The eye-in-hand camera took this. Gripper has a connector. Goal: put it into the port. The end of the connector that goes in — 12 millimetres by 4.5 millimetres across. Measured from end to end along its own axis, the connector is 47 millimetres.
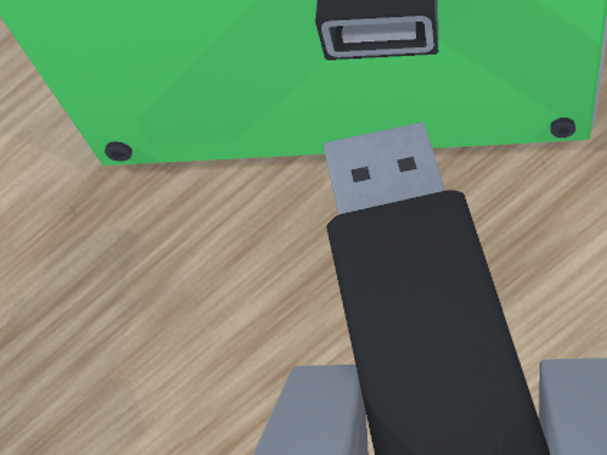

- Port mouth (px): [378, 36]
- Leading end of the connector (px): [375, 142]
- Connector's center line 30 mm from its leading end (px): [438, 376]
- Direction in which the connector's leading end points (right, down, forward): [-0.27, -0.79, 0.55]
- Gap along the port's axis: 17.2 mm
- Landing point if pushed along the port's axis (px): [378, 36]

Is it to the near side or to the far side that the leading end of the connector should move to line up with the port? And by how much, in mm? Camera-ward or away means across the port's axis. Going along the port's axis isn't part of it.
0.0 mm

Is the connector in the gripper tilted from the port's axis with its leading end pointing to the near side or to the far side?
Far side

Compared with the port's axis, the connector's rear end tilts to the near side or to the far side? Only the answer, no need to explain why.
Near side

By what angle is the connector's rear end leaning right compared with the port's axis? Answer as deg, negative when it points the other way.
13.3
